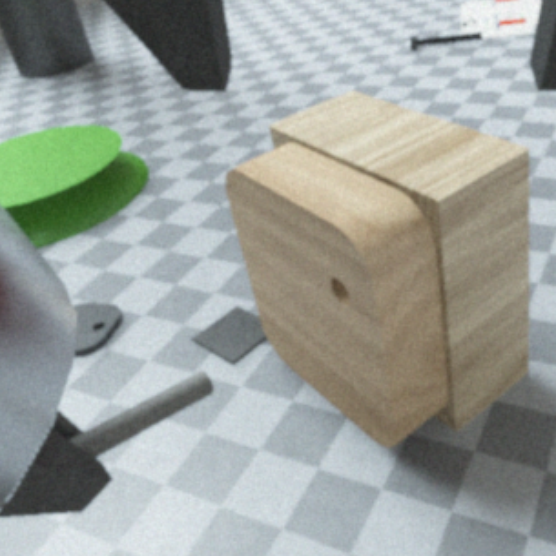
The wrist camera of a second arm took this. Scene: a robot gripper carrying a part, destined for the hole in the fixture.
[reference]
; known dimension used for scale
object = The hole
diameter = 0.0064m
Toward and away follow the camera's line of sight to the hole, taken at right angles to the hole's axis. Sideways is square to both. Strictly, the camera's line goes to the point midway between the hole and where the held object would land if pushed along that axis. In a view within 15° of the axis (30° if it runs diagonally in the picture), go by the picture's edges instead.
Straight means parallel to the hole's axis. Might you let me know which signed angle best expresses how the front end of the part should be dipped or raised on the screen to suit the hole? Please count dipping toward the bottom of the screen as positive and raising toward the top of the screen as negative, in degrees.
-3°

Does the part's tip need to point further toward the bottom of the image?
No

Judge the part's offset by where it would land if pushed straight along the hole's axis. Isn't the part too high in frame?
No

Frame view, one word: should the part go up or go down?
up
